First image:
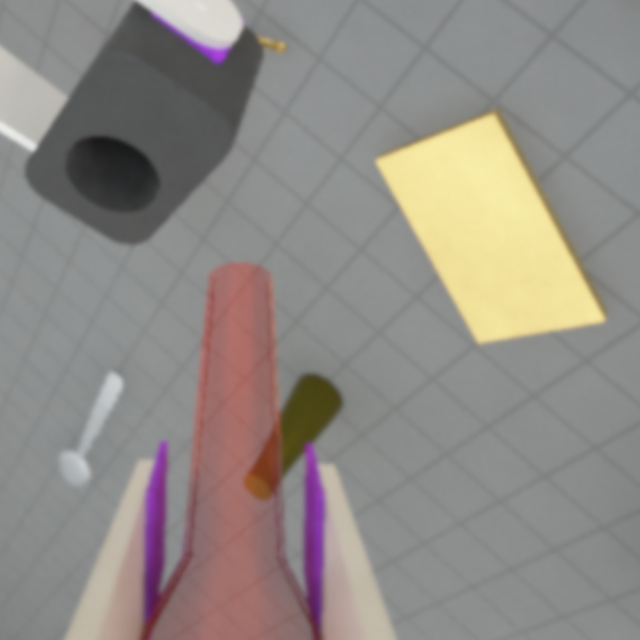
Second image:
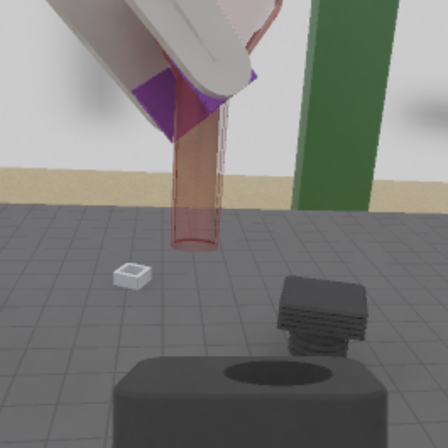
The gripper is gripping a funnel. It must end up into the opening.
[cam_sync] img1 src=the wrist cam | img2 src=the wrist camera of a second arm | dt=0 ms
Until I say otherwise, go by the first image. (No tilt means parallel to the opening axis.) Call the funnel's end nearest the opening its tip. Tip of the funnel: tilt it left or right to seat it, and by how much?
Right by 13°

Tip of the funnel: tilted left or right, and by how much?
Left by 13°

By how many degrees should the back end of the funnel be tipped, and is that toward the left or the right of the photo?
13°, toward the left.

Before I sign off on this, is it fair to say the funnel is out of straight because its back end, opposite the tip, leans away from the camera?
Yes

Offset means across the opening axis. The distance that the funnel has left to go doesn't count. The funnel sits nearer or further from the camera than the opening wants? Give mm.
Nearer, 10.3 mm.

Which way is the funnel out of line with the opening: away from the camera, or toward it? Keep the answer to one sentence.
It is out of line toward the camera.

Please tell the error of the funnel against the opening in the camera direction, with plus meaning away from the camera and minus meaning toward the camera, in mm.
-10.3 mm

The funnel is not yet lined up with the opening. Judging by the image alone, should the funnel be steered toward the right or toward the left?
Toward the left

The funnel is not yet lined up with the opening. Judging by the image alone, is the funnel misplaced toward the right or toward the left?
Toward the right
